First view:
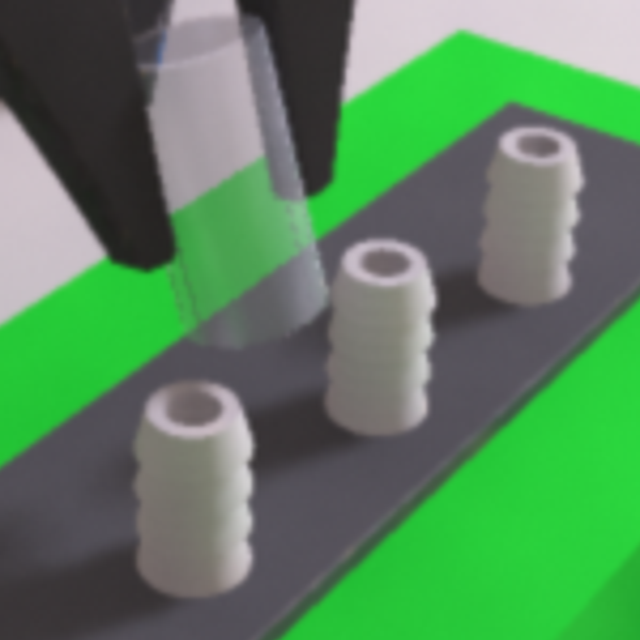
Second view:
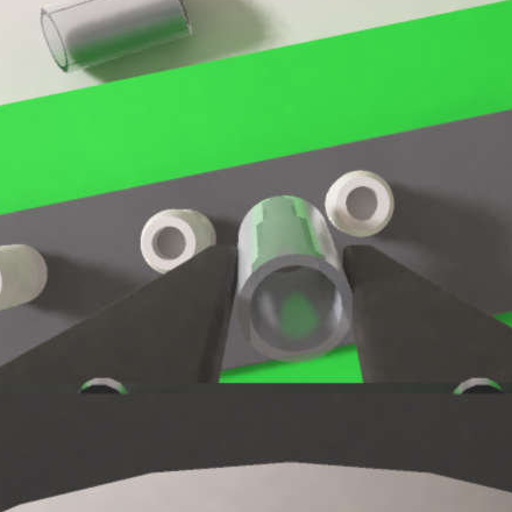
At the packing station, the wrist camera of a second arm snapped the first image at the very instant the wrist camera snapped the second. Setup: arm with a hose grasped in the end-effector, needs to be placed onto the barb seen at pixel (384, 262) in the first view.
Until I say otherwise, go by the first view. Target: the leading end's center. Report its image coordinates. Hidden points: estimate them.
[255, 313]
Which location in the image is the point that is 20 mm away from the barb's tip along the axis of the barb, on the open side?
[393, 122]
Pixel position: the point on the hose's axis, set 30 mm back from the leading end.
[194, 76]
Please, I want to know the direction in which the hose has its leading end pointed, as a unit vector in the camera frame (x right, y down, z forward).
[0.21, 0.88, 0.43]
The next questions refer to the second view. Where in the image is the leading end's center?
[283, 238]
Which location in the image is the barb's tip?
[168, 243]
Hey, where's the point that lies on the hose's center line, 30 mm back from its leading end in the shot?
[294, 298]
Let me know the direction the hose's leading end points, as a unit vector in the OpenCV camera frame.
[-0.06, -0.23, 0.97]
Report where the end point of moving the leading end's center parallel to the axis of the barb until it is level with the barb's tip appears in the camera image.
[284, 238]
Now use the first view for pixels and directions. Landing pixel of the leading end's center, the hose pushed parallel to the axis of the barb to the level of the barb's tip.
[255, 331]
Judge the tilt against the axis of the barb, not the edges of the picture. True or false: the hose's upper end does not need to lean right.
false
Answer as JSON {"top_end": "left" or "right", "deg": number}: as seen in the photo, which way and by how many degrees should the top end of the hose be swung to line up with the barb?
{"top_end": "right", "deg": 14}
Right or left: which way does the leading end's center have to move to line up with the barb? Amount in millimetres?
Right, 15.5 mm
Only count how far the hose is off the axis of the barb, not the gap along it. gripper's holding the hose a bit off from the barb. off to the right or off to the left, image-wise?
to the left
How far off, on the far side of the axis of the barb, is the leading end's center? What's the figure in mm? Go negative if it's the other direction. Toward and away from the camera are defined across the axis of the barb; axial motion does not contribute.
-16.7
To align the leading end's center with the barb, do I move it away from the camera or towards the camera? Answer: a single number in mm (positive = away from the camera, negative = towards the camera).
16.7
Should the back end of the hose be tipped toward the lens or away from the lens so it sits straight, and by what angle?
Toward the lens, 8°
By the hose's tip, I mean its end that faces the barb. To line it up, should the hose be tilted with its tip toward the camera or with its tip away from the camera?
Tilt it 8° with its tip away from the camera.
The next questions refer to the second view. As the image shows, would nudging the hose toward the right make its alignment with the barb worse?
Yes
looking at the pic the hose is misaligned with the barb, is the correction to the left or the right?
to the left
